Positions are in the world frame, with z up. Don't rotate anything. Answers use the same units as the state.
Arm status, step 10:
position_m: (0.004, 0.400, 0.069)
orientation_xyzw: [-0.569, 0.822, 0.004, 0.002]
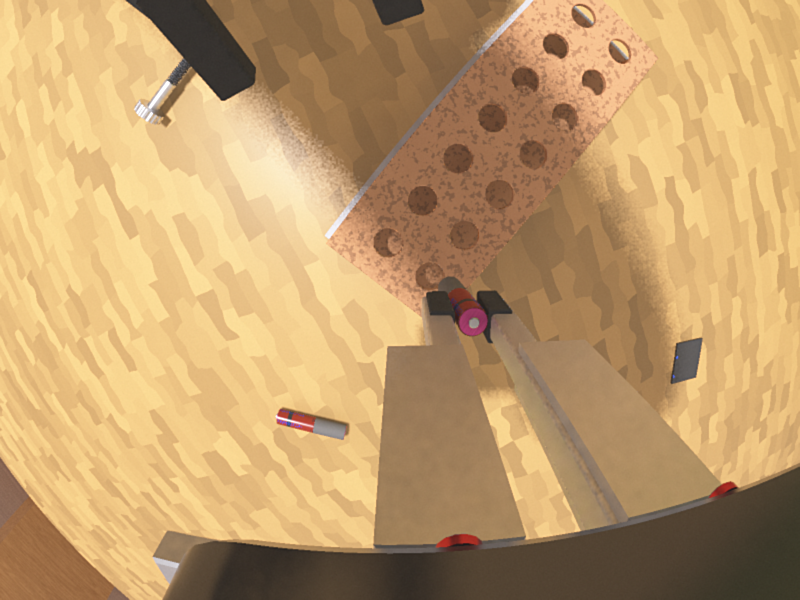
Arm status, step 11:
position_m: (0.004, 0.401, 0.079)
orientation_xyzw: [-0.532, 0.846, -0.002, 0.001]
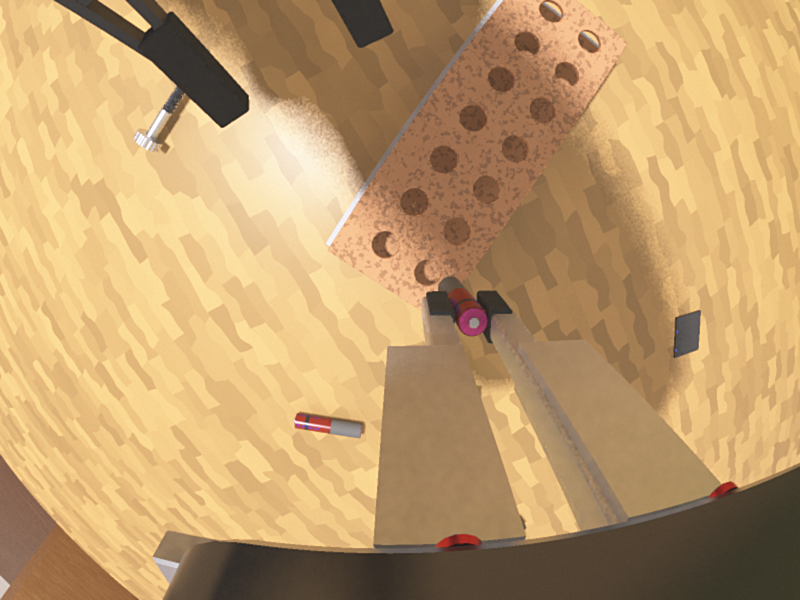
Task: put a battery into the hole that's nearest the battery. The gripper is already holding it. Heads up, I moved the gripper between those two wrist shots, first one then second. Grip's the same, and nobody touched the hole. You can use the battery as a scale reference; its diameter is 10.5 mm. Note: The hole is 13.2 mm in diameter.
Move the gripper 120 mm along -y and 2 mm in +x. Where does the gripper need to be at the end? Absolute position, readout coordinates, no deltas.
(0.006, 0.281, 0.079)
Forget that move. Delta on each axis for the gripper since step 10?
(0.000, 0.001, 0.010)
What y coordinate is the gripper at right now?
0.401 m
